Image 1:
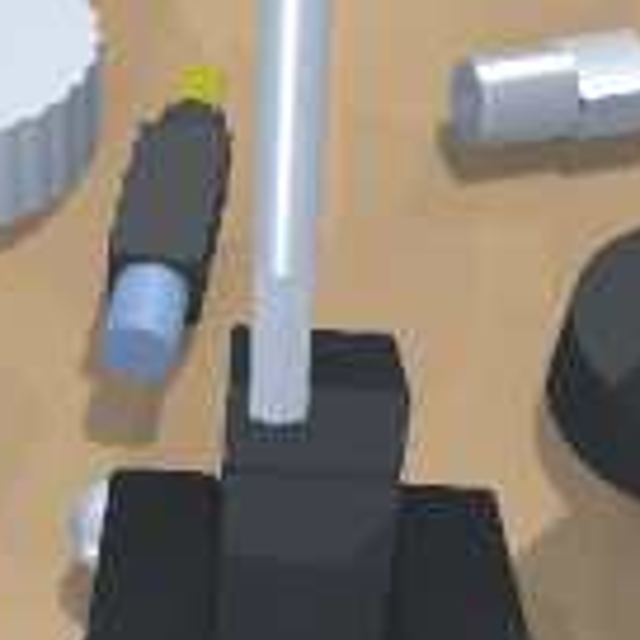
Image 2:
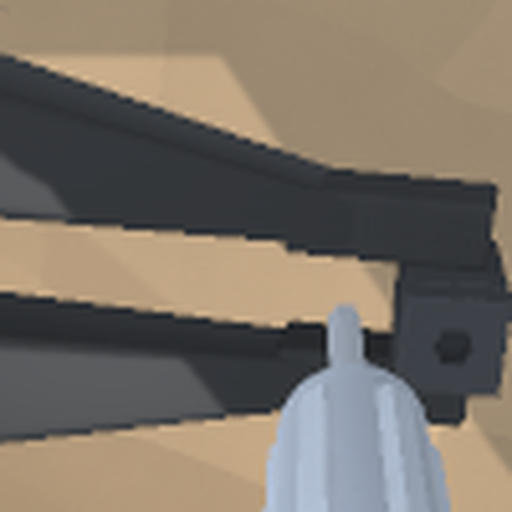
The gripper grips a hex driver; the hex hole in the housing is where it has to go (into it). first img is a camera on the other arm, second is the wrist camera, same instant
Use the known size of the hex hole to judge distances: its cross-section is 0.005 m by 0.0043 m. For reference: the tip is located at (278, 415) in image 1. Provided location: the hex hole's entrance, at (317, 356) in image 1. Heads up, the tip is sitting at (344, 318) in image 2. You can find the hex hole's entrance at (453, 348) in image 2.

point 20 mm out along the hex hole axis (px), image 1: (343, 78)
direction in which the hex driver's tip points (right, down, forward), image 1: [0.01, 0.89, 0.45]
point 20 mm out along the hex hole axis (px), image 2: (463, 404)
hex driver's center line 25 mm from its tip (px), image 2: (348, 379)
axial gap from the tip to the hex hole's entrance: 0.9 mm
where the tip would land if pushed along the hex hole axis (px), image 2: (344, 315)
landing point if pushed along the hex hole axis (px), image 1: (277, 428)
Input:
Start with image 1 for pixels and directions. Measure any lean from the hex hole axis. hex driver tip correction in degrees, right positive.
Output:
-2
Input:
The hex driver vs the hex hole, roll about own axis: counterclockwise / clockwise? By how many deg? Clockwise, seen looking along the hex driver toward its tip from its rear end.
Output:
Hard to tell from this view: somewhere between 13 degrees clockwise and 21 degrees counterclockwise. A closer look or another angle would help.
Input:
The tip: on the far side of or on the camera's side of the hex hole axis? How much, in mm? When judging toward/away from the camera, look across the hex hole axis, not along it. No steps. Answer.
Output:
14.6 mm to the camera's side
